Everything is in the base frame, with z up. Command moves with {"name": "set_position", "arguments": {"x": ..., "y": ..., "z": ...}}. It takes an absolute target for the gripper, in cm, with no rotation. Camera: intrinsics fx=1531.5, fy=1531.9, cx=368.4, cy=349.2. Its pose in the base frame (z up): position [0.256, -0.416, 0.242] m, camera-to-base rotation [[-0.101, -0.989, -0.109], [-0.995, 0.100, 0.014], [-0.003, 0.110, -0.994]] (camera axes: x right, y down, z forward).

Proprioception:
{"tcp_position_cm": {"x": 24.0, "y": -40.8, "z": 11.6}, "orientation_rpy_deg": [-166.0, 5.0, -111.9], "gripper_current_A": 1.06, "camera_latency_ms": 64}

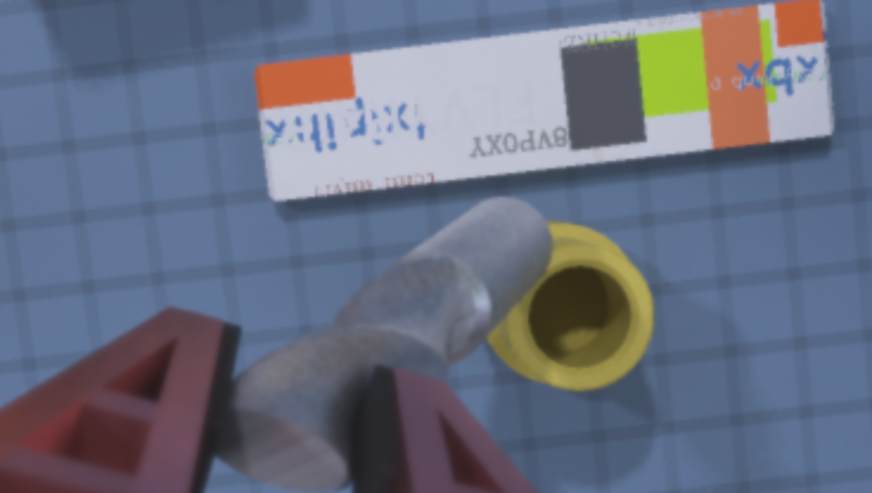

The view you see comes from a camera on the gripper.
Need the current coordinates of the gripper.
{"x": 24.0, "y": -40.8, "z": 11.6}
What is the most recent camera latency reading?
64 ms
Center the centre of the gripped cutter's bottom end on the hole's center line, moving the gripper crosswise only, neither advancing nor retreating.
{"name": "set_position", "arguments": {"x": 22.9, "y": -41.8, "z": 11.6}}
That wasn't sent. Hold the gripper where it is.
{"name": "set_position", "arguments": {"x": 24.0, "y": -40.8, "z": 11.6}}
